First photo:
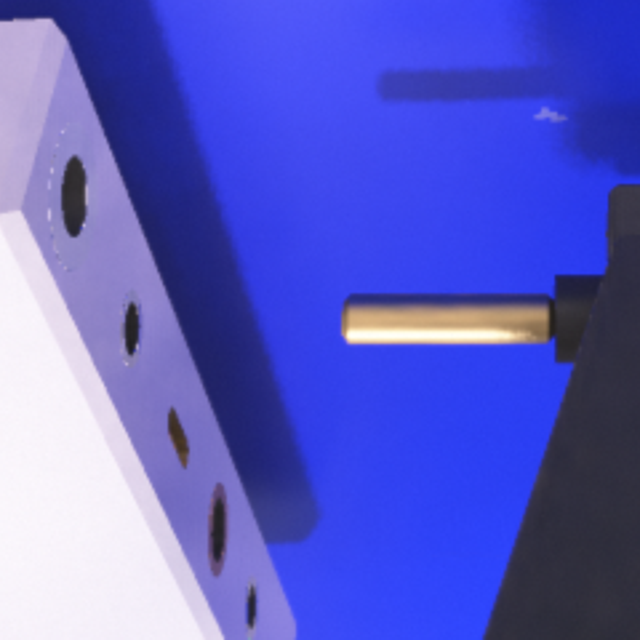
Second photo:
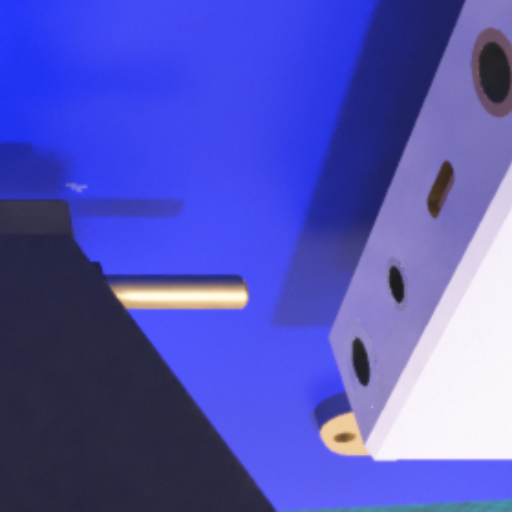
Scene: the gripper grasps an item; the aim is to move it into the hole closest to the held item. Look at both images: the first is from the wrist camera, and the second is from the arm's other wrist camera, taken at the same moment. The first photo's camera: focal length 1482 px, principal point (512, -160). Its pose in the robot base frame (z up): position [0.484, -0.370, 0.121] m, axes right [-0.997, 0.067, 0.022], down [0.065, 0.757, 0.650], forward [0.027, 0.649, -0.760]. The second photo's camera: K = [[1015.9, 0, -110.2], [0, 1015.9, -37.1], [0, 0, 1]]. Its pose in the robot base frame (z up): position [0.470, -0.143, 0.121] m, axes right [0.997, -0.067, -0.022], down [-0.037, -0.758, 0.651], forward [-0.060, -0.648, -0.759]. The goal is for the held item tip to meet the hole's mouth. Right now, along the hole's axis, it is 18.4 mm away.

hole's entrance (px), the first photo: (131, 328)
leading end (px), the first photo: (343, 318)
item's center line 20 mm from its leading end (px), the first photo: (578, 318)
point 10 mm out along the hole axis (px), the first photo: (247, 322)
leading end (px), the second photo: (245, 291)
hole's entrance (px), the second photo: (396, 284)
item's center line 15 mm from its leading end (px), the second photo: (124, 291)
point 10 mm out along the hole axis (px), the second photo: (313, 285)
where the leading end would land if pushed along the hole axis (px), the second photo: (397, 288)
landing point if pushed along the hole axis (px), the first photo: (129, 330)
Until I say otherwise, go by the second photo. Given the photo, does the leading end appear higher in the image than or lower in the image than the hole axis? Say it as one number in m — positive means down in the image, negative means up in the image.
0.0006
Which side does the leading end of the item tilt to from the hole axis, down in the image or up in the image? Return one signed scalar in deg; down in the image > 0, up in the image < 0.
1
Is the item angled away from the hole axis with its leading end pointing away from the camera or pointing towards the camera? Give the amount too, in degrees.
away, 4°
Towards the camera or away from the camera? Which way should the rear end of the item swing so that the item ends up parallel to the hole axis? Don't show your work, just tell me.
away
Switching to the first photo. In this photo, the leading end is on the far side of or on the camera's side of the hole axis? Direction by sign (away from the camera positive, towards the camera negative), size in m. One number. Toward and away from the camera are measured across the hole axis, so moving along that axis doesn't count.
-0.0005
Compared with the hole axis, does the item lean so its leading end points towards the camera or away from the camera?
towards
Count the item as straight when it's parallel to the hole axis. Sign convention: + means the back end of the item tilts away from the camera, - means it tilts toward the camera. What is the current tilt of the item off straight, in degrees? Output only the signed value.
+3
